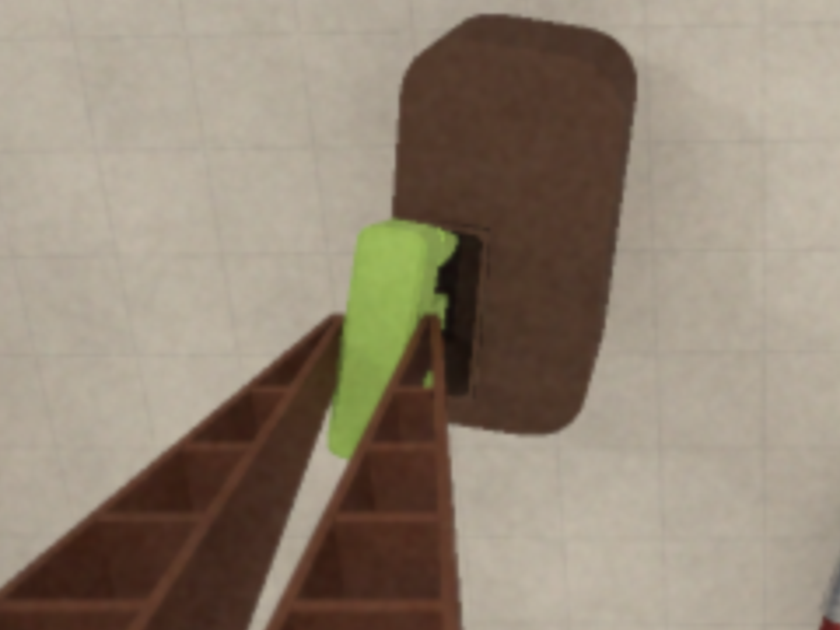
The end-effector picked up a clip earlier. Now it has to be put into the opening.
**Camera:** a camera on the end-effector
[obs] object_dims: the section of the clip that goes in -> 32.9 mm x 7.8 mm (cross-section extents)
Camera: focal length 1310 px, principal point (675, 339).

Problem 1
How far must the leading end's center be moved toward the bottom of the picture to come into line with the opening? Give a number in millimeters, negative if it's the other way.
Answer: 4
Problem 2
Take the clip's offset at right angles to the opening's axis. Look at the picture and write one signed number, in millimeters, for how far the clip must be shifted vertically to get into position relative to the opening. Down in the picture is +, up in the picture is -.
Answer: +4 mm
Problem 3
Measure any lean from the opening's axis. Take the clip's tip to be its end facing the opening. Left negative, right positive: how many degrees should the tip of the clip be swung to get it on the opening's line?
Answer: 5°
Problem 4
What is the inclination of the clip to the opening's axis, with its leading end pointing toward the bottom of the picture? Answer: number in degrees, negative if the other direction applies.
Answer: 13
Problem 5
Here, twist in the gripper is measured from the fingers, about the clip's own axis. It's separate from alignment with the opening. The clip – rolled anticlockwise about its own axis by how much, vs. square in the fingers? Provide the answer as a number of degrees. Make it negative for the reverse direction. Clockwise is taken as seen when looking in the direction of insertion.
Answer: -10
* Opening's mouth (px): (451, 315)
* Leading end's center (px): (424, 308)
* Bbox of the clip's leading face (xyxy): [392, 227, 457, 388]
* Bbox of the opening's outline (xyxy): [421, 228, 483, 399]
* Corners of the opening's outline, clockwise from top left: (434, 228), (483, 236), (467, 399), (421, 391)
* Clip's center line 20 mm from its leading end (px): (405, 323)
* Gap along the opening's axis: 7 mm
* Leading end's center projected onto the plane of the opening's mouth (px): (433, 295)
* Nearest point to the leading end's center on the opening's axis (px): (443, 329)
